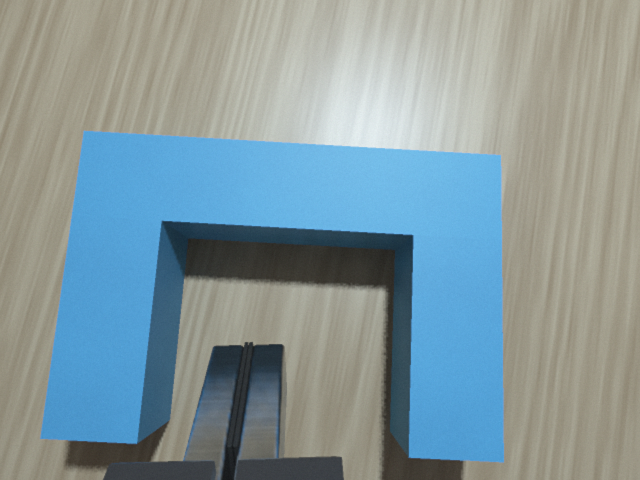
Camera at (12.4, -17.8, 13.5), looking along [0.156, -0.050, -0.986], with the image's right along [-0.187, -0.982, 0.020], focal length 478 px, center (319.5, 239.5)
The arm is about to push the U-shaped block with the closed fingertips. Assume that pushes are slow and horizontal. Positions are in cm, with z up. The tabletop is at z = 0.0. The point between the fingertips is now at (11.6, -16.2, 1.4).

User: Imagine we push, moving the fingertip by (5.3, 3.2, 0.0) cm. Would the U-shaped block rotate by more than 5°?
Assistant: Yes

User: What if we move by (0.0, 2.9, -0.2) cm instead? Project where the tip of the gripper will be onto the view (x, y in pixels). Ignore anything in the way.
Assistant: (135, 388)

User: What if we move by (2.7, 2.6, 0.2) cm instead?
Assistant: (128, 273)

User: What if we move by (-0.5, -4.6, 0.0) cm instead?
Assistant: (440, 351)

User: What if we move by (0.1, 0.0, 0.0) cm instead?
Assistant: (250, 362)
